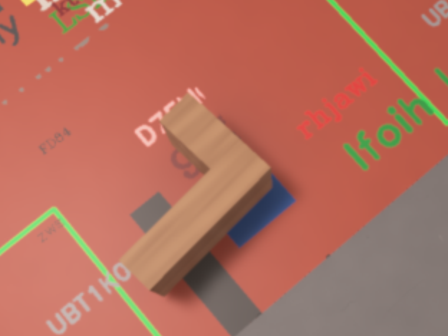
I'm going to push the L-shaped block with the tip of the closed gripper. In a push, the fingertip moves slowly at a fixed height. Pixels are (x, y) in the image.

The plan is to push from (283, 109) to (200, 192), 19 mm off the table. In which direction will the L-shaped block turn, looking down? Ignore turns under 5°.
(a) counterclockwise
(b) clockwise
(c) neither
c
